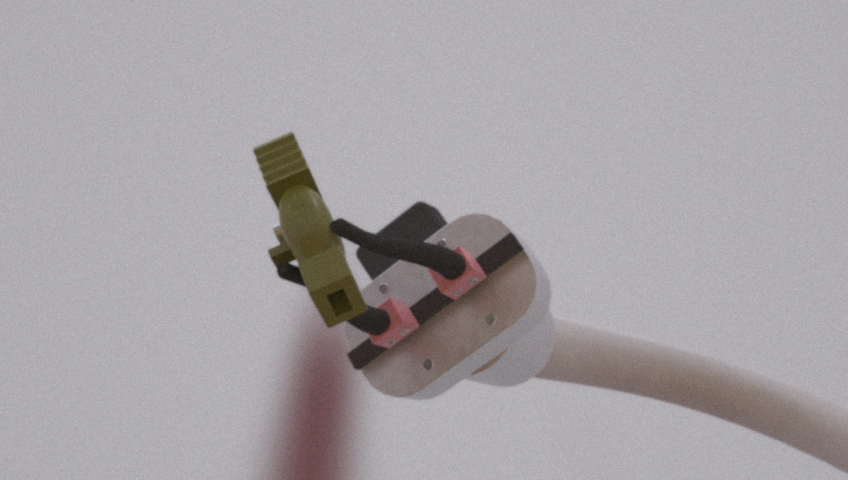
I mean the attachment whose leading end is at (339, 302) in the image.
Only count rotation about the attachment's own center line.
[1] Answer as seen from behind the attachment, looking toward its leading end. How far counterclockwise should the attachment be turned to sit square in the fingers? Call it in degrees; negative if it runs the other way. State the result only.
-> -21
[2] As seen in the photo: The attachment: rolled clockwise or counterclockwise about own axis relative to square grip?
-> Clockwise
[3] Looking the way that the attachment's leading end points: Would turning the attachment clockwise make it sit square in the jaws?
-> Yes
